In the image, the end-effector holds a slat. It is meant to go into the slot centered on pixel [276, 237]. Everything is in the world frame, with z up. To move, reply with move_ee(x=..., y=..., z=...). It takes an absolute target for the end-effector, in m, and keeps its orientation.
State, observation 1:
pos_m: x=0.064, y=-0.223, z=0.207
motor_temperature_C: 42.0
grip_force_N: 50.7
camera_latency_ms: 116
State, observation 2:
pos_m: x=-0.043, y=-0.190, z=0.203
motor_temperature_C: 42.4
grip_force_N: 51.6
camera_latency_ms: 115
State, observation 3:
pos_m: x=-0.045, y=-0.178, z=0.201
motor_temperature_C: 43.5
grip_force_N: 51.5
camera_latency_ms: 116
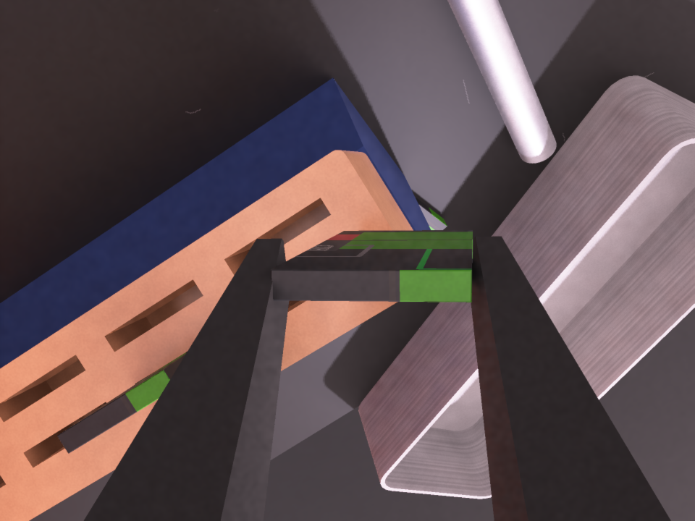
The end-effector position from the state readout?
x=-0.045, y=-0.178, z=0.201
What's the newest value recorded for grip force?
51.5 N
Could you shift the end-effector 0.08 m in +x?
move_ee(x=0.035, y=-0.178, z=0.201)
